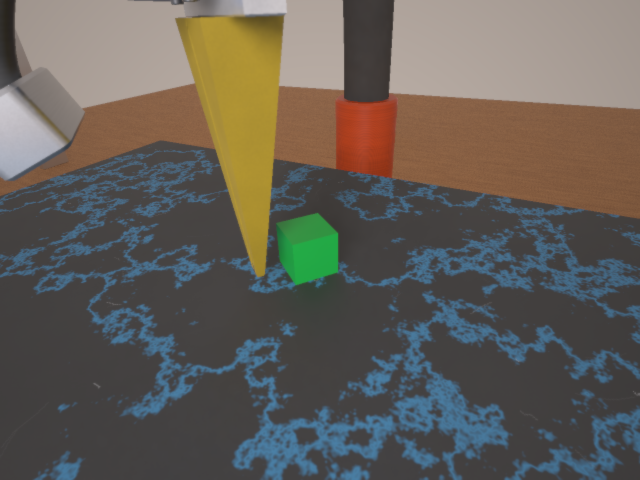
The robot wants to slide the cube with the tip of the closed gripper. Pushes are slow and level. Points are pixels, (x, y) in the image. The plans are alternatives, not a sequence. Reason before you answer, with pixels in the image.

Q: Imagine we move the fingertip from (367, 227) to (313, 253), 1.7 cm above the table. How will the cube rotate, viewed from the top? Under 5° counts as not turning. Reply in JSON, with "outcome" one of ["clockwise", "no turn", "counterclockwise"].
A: Center of mass: (307, 247)
Looking along the push, its line passes 1.2 cm left of the center of mass.
Pushing on the left turns it clockwise.
Answer: {"outcome": "clockwise"}

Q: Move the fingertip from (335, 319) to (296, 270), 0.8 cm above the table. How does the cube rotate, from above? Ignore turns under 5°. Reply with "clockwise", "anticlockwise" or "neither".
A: Center of mass: (307, 247)
Looking along the push, its line passes 1.2 cm left of the center of mass.
Pushing on the left turns it clockwise.
Answer: clockwise

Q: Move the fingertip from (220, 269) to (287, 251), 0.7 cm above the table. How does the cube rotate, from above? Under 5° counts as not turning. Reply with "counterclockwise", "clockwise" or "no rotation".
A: Center of mass: (307, 247)
Looking along the push, its line passes 1.1 cm left of the center of mass.
Pushing on the left turns it clockwise.
Answer: clockwise
